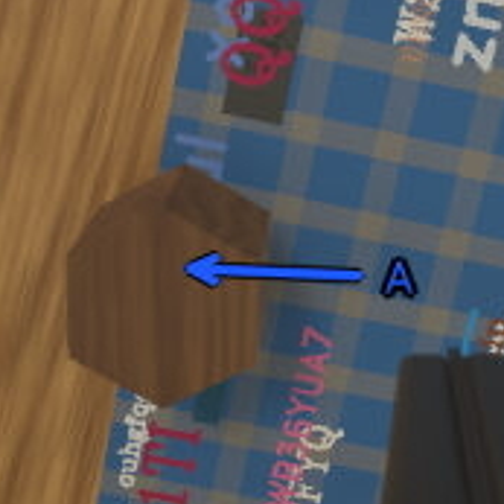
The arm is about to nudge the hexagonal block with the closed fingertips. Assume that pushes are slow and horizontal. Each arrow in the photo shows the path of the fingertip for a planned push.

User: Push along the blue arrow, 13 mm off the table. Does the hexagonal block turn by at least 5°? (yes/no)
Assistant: no
